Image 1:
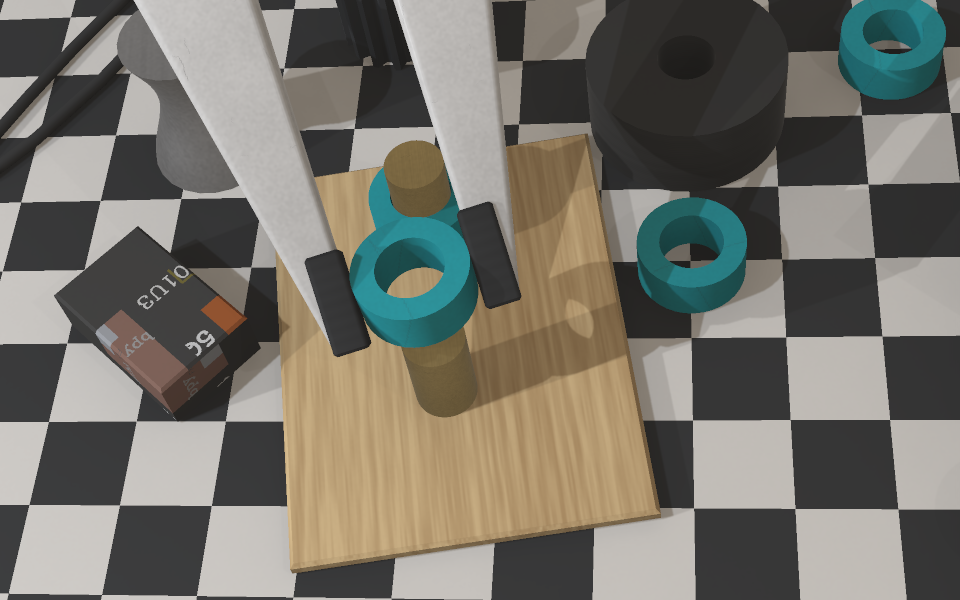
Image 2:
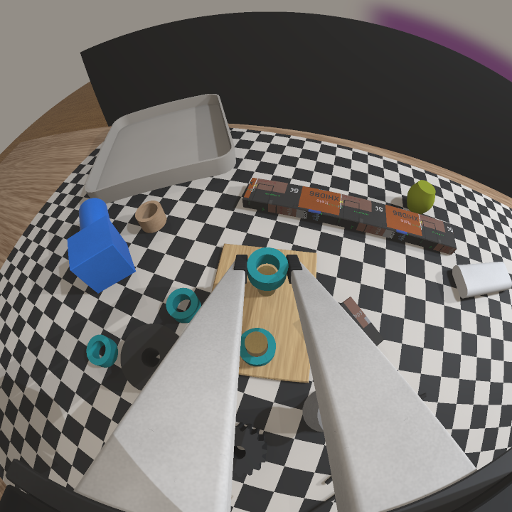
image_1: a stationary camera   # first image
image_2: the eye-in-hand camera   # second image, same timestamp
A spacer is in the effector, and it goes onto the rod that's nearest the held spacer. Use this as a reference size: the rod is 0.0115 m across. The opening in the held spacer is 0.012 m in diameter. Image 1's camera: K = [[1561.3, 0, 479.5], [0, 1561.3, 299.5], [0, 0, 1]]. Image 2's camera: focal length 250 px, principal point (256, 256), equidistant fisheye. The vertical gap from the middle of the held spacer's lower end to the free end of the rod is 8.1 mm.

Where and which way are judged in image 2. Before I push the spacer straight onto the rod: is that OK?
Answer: No. Swing the spacer's rear end 2 degrees left, pivoting on its leading end. Shift the spacer 3.7 mm farther from the camera. Then guide it straight on.

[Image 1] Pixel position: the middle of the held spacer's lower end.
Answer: (419, 296)

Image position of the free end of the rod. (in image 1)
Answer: (432, 338)

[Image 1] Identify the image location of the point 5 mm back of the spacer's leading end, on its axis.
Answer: (414, 281)

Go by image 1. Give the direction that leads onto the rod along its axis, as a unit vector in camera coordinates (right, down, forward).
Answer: [0.11, 0.54, 0.83]

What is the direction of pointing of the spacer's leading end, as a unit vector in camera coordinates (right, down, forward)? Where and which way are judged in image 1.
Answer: [0.16, 0.53, 0.84]

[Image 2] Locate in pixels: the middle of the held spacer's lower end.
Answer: (267, 273)

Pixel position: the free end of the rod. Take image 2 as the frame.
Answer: (266, 274)

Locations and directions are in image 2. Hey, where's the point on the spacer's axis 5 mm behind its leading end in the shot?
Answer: (267, 268)

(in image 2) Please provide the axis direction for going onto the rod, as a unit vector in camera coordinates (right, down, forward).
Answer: [0.04, 0.53, 0.85]

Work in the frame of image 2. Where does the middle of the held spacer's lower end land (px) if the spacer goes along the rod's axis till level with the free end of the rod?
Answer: (267, 280)

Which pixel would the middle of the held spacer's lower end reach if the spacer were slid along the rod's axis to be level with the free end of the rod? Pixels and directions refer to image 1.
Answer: (426, 321)

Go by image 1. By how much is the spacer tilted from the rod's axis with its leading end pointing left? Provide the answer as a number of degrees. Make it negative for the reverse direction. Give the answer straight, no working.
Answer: -2

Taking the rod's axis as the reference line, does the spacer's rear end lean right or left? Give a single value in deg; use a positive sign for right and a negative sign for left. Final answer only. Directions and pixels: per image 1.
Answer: -2
